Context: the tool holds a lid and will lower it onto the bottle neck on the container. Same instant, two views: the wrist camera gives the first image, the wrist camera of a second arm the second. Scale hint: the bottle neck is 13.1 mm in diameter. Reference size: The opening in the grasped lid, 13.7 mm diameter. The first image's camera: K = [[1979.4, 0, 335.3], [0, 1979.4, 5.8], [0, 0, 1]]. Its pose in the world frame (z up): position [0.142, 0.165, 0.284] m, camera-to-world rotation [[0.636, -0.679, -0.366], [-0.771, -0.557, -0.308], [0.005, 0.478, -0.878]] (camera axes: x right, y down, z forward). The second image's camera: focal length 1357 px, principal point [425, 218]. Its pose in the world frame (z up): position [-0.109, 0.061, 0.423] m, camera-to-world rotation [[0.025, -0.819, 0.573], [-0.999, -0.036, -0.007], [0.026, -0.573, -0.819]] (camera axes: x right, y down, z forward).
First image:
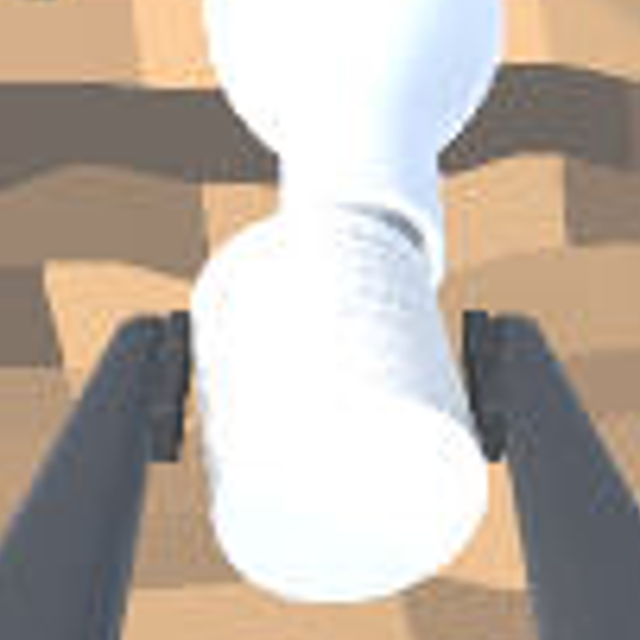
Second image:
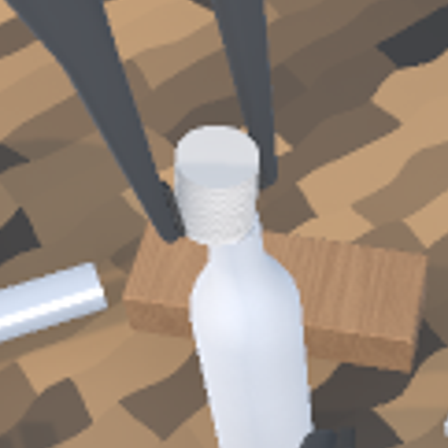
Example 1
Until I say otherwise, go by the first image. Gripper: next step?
Swing the lid's back end 7.7° left, pivoting on its leading end. Shift the lid 4 mm right. Then slide it straight on.
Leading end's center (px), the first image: [311, 306]
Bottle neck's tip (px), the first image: [362, 261]
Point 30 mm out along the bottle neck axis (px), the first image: [370, 536]
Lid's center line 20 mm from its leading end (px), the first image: [350, 493]
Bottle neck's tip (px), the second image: [231, 220]
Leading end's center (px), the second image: [215, 214]
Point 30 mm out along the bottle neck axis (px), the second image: [219, 142]
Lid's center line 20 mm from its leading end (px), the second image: [217, 158]
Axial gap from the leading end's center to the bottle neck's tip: 6 mm
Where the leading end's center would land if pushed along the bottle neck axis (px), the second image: [217, 228]
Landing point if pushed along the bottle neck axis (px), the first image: [311, 261]
